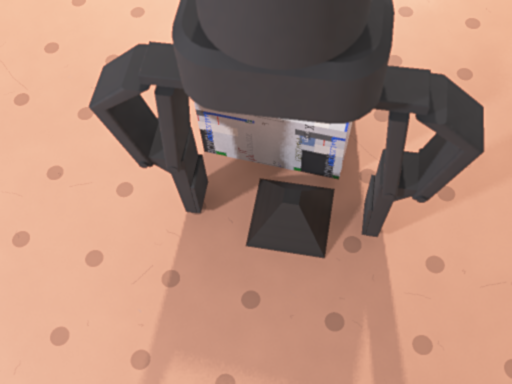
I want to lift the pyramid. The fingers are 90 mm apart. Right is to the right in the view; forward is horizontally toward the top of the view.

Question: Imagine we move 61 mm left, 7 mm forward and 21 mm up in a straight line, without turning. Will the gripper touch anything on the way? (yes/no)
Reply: yes
